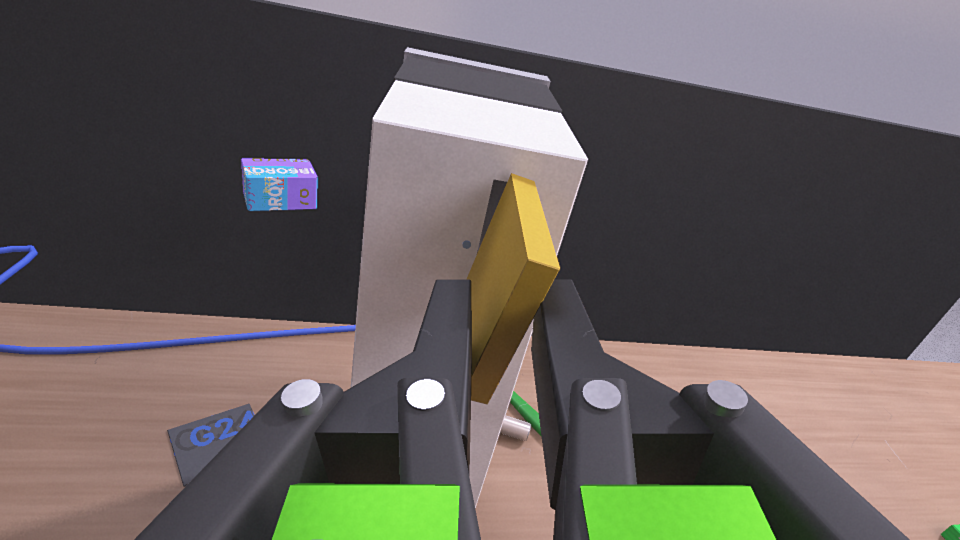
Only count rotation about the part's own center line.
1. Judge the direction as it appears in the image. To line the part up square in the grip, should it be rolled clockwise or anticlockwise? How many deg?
20.4° anticlockwise
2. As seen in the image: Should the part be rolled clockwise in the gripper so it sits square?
No
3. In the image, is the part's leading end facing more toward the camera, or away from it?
Away
